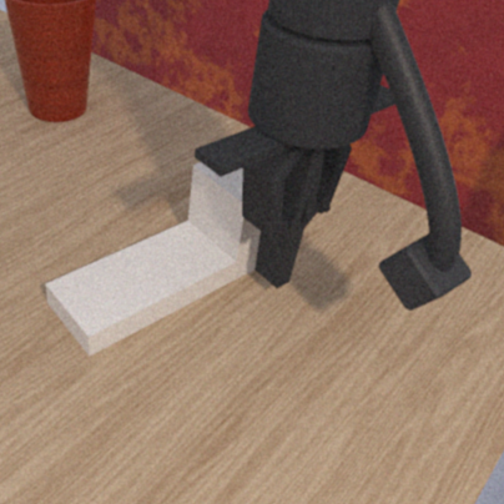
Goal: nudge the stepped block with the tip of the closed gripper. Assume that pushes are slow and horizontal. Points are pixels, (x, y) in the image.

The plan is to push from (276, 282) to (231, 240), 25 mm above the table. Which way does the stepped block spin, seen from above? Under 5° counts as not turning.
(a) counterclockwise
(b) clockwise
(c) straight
a
